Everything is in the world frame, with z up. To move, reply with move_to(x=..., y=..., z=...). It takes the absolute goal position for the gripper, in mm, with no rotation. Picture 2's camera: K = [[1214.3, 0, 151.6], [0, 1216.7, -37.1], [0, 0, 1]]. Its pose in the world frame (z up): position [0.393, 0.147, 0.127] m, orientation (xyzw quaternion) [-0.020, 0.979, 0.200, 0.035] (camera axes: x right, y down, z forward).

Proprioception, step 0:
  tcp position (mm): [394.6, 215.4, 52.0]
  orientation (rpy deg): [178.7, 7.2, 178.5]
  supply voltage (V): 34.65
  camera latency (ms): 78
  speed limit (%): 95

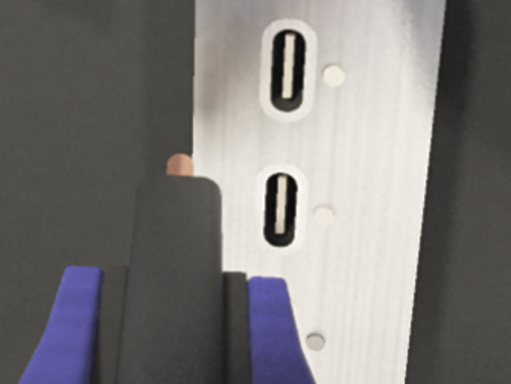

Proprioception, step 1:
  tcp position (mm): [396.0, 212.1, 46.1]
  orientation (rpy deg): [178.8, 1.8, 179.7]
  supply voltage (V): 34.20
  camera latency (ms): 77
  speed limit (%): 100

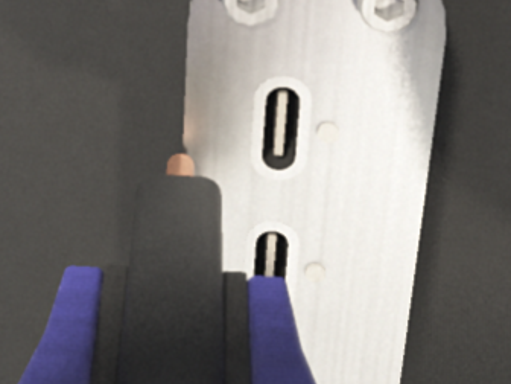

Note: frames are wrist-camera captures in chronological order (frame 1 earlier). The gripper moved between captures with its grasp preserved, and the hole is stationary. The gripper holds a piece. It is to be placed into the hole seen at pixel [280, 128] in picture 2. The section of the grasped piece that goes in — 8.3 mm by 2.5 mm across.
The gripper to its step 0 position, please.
move_to(x=394.6, y=215.4, z=52.0)
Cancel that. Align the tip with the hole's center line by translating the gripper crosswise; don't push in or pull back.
move_to(x=386.8, y=205.4, z=46.1)
